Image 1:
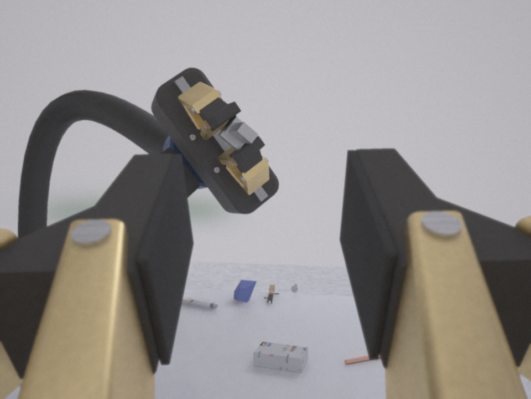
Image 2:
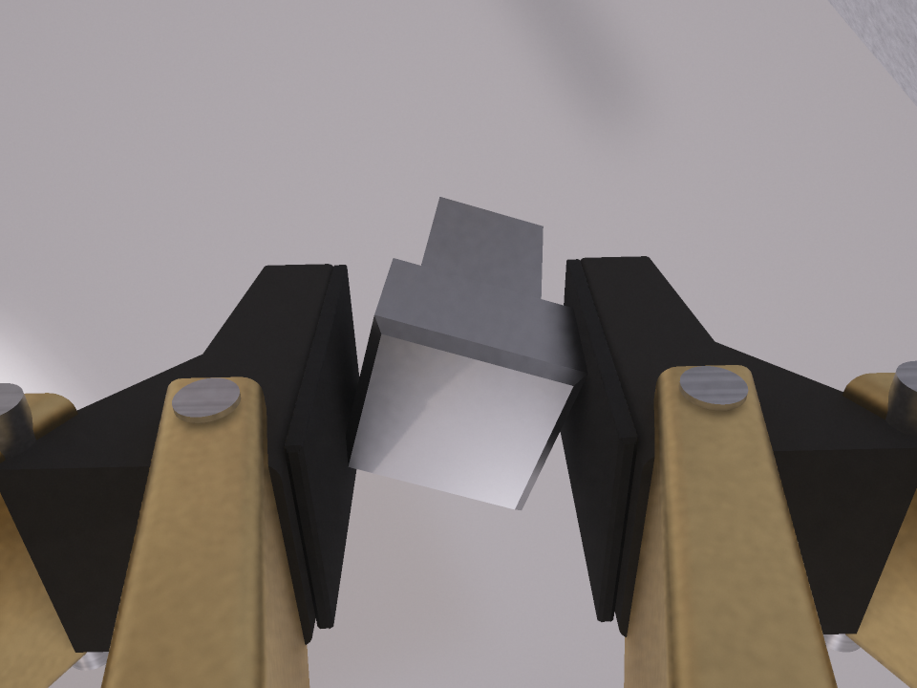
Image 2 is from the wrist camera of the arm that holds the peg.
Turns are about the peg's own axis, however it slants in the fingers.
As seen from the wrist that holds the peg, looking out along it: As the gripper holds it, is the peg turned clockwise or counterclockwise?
Clockwise
